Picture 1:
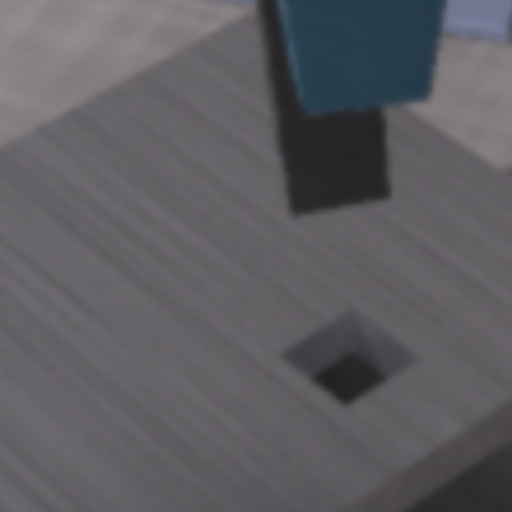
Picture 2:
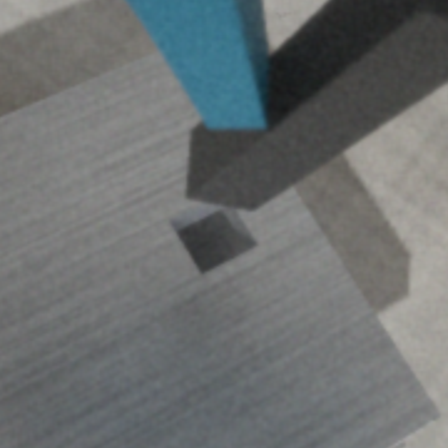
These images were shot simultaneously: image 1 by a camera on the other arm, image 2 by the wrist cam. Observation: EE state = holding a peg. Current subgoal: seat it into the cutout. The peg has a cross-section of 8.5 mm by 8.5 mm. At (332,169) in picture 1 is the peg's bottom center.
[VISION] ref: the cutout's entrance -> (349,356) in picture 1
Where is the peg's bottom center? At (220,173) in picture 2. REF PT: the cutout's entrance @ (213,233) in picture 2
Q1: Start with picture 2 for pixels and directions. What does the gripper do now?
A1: Tilt the peg's rear end 18° to the left and 4° further from the camera, pivoting on its bottom. Twist it 32° anticlockwise, as seen from its rear end. Move the peg 0.7 mm to the right and 1.6 mm further from the camera. Then push it straight in.
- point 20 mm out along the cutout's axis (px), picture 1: (351,188)
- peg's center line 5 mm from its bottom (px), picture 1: (329,137)
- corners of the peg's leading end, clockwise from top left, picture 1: (282,142), (366,126), (382,197), (297,213)
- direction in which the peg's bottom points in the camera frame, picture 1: [0.13, 0.45, 0.88]
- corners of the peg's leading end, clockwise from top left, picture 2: (193,137), (250,150), (246,207), (188,196)
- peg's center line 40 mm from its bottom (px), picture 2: (391,36)
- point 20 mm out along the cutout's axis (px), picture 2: (226,167)
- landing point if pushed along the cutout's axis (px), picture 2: (206,242)
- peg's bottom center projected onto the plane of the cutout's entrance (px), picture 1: (330,352)
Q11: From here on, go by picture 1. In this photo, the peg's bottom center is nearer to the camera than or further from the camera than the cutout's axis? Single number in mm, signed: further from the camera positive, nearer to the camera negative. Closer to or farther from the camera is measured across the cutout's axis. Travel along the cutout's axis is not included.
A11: +0.6
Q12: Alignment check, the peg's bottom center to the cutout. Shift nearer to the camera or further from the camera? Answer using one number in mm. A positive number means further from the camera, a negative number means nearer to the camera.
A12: -0.6
